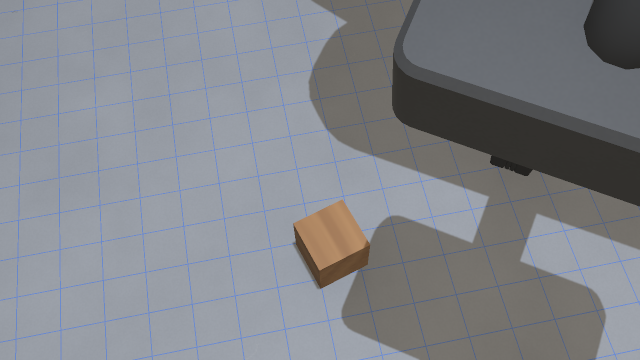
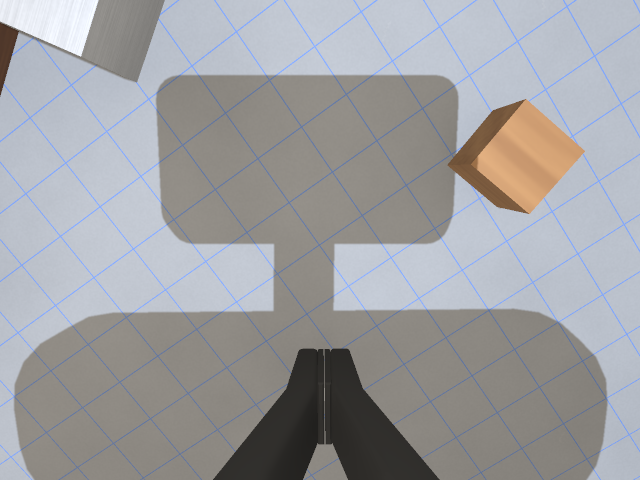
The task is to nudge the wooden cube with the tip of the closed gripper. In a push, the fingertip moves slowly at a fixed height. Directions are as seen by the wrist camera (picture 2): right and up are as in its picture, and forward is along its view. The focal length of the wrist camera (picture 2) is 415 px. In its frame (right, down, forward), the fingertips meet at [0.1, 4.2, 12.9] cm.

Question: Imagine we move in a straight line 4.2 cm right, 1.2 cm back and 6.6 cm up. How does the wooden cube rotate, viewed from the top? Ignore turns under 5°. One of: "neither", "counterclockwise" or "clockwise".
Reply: clockwise
